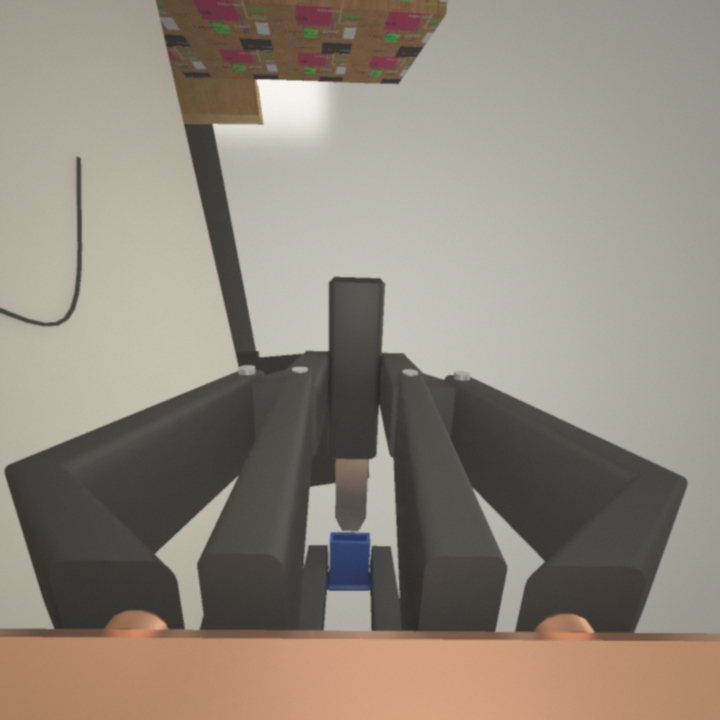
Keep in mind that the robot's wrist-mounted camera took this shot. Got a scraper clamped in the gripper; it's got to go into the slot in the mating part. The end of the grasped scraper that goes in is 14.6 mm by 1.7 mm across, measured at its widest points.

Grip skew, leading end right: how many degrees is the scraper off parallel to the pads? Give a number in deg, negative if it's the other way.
0

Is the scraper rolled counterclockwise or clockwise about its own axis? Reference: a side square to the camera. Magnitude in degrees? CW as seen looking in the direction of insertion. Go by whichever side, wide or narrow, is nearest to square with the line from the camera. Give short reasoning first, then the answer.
Across its leading end, its midline runs from (342,530) to (358,530)
Square to the camera, that would run from (342,530) to (358,530)
So it's rolled about 0°
Answer: 0°

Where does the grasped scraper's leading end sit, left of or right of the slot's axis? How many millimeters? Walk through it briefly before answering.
Leading end at (350,530), slot at (350,537)
Gap along the axis ≈ 4.2 mm
Pushed straight in, it lands at (350,537)
Its miss has a component of 0.0 px left
Scale that way ≈ 2.07 px/mm
Offset = 0.0 / 2.07 = 0.0 mm
Answer: 0.0 mm
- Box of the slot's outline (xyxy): [332, 534, 367, 540]
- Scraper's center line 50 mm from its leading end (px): (352,436)
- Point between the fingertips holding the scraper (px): (354,377)
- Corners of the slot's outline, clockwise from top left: (333,534), (366,534), (367,540), (332,540)
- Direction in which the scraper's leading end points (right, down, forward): [-0.03, 0.97, 0.25]
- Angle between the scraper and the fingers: 90°
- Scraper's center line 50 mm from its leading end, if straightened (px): (352,436)
